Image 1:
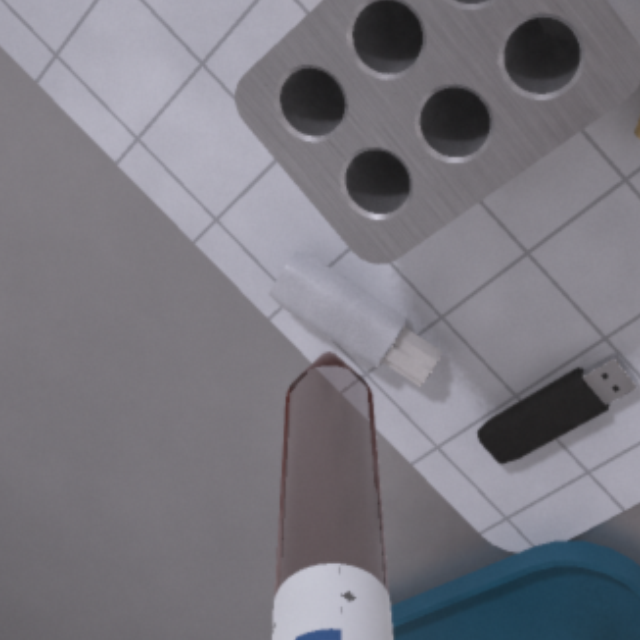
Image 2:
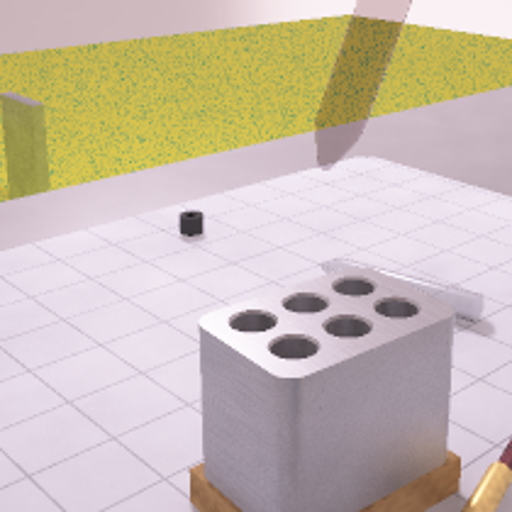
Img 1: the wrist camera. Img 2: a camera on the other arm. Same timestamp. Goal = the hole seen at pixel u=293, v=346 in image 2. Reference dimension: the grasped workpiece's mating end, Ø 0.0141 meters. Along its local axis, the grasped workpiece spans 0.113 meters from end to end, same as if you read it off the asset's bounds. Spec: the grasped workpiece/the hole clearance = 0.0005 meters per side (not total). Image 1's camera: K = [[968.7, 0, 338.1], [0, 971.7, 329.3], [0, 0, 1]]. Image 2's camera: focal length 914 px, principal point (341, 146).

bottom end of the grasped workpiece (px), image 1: (328, 360)
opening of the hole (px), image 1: (376, 184)
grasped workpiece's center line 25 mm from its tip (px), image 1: (330, 450)
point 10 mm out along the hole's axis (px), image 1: (363, 200)
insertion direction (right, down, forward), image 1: [0.30, -0.47, 0.83]
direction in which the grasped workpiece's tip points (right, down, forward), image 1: [-0.02, -0.51, 0.86]
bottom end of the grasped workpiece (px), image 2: (323, 168)
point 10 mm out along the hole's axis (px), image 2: (294, 317)
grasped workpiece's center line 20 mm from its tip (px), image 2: (346, 105)
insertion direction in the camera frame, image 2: [-0.02, 0.96, 0.27]
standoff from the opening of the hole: 0.0618 m
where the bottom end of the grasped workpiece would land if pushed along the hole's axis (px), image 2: (321, 360)
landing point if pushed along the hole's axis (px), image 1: (415, 223)
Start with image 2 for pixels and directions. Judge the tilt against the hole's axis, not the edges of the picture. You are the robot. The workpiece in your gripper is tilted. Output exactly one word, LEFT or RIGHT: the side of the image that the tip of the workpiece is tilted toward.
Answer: LEFT
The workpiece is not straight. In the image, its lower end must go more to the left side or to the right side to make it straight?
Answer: right
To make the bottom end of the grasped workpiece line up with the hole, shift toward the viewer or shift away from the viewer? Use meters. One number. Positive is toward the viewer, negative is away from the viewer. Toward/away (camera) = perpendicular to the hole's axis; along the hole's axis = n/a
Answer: -0.0090
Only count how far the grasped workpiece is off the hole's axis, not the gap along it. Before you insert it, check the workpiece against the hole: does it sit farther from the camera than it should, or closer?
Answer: Closer
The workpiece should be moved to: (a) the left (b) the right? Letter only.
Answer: a
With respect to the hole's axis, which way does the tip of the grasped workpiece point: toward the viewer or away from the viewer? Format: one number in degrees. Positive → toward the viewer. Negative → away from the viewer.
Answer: -2
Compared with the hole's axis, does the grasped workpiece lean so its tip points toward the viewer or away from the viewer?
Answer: away
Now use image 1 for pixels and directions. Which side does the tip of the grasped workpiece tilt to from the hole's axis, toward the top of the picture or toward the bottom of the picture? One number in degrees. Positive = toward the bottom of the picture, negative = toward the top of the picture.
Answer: -1
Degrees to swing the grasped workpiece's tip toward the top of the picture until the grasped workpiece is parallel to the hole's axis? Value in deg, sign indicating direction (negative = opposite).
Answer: -1
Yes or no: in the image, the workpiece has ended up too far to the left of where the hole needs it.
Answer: No
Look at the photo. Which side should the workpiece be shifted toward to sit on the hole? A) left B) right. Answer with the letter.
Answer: A
